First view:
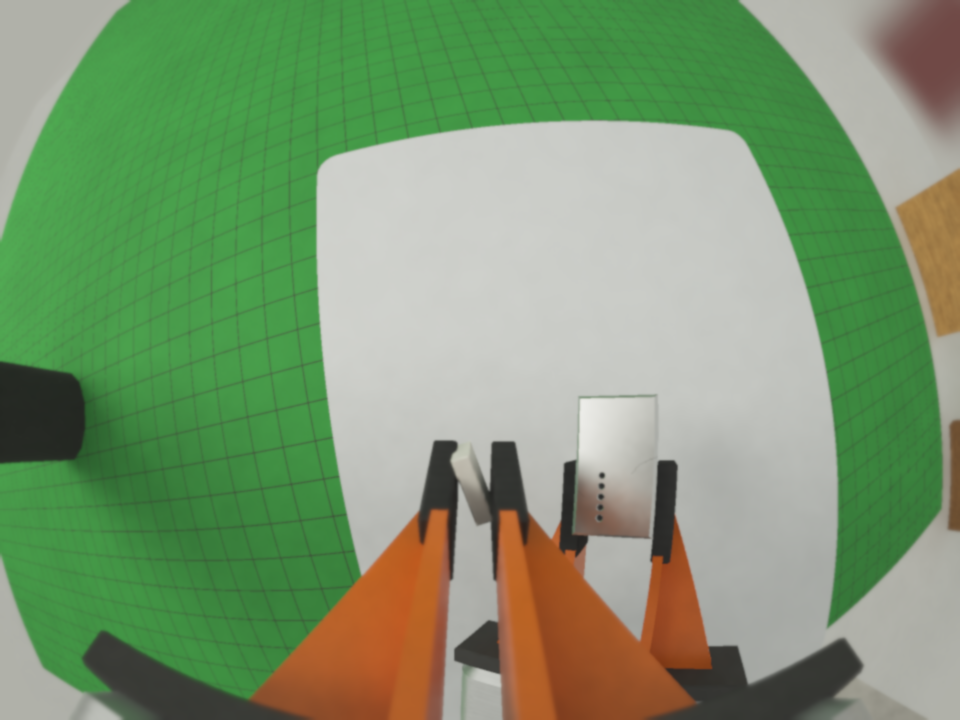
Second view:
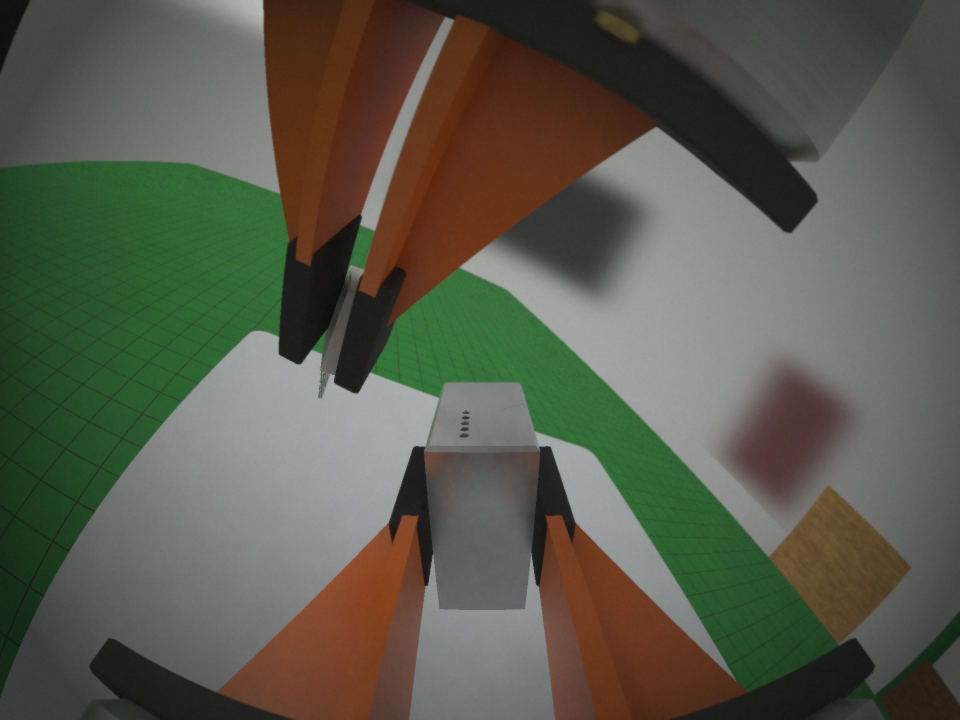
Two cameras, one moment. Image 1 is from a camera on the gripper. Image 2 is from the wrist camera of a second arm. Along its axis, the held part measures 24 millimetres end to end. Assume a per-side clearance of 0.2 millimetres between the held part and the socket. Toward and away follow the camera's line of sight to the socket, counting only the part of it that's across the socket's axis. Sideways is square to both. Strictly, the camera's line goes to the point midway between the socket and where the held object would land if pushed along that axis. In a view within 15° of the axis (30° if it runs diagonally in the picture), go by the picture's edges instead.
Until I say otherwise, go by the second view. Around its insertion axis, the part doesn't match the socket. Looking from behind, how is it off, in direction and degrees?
Counter-clockwise by 20.5°
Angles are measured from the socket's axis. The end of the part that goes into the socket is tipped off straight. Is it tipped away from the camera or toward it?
away
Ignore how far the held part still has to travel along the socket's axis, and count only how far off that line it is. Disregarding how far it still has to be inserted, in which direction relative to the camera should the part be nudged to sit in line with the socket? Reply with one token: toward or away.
toward
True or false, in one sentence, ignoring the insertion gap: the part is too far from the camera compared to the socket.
True, it is too far from the camera.
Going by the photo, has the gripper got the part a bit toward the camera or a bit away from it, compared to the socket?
A bit away from the camera, 14.2 mm.
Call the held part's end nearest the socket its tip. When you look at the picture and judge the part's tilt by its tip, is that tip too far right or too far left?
The tip is too far left.
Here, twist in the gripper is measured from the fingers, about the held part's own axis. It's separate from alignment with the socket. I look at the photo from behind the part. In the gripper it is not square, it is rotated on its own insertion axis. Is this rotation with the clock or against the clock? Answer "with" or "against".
against
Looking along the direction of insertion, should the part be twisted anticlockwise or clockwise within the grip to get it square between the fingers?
clockwise
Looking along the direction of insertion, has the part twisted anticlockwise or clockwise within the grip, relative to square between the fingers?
anticlockwise
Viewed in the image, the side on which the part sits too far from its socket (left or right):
Left
